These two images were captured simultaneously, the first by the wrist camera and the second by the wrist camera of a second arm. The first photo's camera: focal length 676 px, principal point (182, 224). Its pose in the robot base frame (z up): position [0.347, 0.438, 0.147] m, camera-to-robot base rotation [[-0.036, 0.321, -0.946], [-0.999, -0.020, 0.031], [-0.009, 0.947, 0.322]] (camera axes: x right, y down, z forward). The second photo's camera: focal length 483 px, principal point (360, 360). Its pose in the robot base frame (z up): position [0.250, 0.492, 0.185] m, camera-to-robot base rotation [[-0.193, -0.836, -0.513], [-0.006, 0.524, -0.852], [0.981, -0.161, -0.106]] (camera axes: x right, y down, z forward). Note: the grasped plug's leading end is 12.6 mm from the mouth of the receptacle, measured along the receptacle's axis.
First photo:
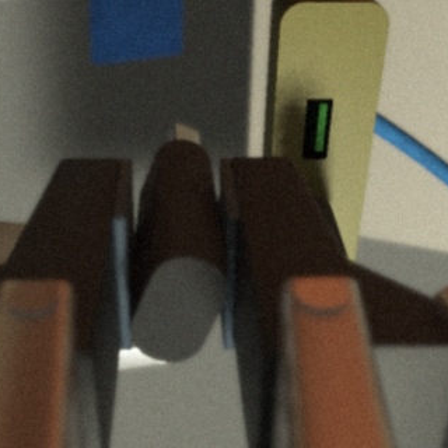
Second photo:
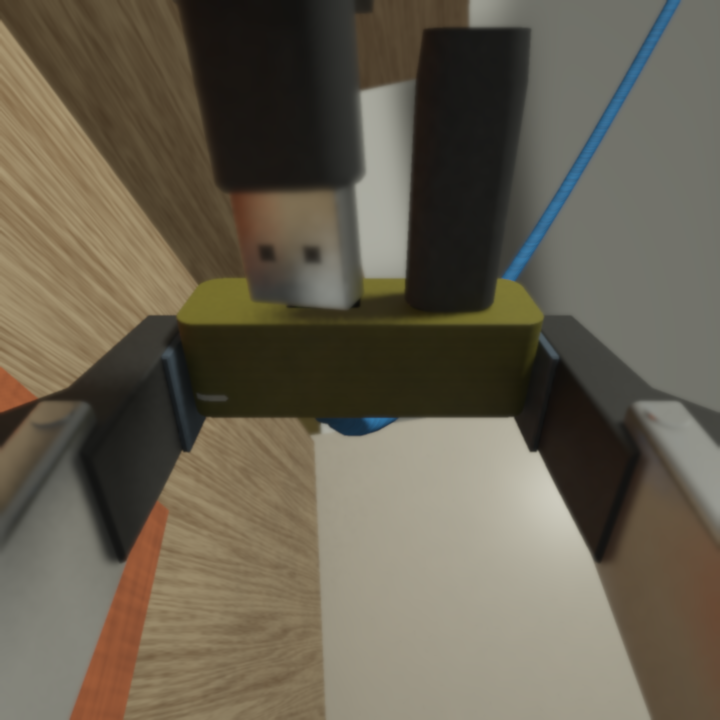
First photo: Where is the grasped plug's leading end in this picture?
(174, 156)
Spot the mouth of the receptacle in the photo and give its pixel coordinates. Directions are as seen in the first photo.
(317, 129)
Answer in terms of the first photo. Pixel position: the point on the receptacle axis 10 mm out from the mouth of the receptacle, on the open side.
(325, 150)
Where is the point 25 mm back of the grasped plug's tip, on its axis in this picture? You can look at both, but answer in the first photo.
(175, 215)
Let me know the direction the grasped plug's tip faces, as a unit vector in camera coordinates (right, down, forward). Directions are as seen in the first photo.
[-0.02, -0.43, 0.90]
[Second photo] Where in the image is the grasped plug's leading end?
(306, 298)
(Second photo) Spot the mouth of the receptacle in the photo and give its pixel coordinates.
(323, 301)
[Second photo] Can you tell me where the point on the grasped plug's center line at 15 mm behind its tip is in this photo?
(286, 152)
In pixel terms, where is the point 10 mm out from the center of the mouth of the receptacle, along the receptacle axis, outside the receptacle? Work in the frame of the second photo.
(321, 244)
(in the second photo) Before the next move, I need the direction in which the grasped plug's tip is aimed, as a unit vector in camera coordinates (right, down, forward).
[0.08, 0.88, 0.47]
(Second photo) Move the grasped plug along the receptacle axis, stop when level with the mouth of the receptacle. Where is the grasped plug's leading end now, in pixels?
(312, 392)
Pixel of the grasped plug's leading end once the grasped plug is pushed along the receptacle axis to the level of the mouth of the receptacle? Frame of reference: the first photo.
(176, 130)
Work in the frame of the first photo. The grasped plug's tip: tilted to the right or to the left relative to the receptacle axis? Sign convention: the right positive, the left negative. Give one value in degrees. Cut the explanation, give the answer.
-4
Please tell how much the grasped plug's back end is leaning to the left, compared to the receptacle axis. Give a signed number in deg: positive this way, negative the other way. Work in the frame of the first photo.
-4
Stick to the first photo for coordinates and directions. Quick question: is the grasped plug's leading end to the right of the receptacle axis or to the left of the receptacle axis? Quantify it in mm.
26.7 mm left
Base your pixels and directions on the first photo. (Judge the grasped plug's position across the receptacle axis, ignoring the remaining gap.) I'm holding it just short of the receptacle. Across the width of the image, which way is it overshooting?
To the left.
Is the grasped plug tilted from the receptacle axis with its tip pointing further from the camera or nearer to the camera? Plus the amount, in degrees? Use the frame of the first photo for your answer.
4° further
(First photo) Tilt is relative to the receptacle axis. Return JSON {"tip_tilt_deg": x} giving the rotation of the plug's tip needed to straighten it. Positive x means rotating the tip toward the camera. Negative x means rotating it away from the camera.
{"tip_tilt_deg": 4}
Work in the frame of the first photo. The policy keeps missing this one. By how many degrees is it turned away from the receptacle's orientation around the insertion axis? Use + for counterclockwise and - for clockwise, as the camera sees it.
-22°
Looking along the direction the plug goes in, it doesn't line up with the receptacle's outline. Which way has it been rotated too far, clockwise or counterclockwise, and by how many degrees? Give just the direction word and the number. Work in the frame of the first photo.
clockwise 22
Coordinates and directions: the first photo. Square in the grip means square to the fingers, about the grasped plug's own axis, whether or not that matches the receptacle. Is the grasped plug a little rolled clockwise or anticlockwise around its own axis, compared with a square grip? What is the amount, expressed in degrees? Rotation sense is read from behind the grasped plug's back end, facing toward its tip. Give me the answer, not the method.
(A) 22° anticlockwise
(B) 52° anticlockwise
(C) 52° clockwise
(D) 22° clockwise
D
